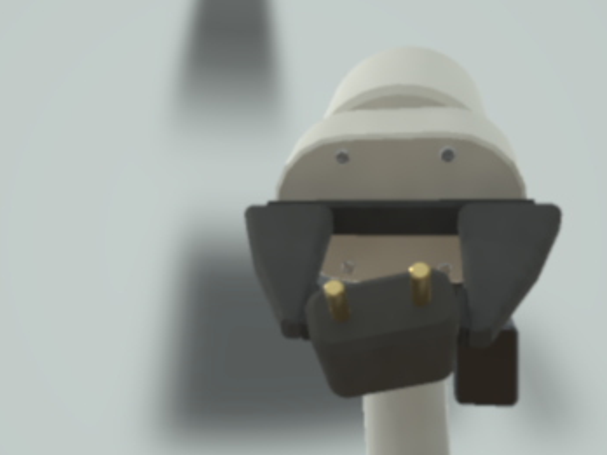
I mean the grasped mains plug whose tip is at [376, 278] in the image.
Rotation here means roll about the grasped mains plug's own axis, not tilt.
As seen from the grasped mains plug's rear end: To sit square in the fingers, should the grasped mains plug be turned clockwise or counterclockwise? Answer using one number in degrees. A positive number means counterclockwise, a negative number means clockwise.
+14

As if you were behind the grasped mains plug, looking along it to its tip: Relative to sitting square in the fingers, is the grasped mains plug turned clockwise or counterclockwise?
clockwise
